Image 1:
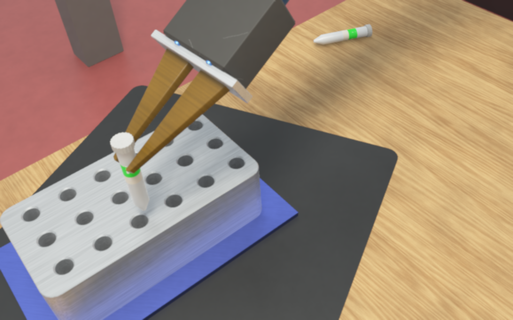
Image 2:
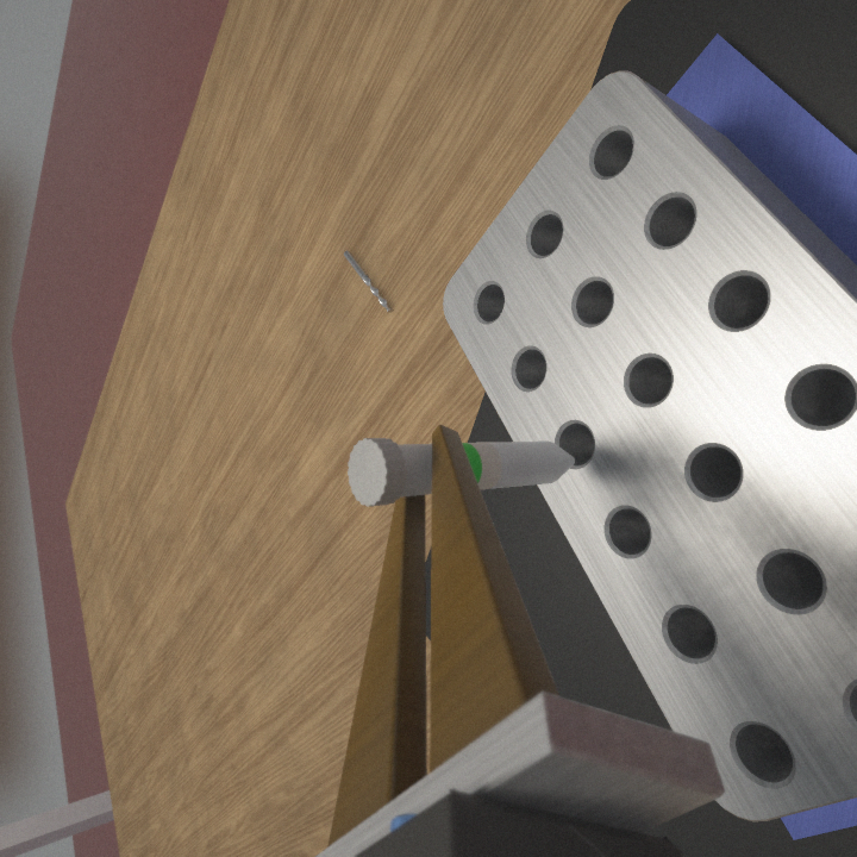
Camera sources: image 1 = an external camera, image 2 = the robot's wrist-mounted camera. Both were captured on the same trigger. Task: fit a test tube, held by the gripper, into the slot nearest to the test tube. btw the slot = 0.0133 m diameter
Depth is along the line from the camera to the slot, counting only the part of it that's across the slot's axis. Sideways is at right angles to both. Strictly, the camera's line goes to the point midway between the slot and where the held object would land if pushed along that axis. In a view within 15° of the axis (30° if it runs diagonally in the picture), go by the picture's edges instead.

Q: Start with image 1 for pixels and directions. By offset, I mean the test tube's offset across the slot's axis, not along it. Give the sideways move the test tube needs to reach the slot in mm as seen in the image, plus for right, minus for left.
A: -6.0 mm

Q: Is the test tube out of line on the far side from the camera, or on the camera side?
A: On the far side from the camera, 2.5 mm.

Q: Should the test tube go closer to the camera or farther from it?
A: Closer

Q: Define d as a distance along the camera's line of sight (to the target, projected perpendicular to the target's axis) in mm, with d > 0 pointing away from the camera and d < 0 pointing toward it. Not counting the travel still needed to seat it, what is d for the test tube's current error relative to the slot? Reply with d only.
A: 2.5
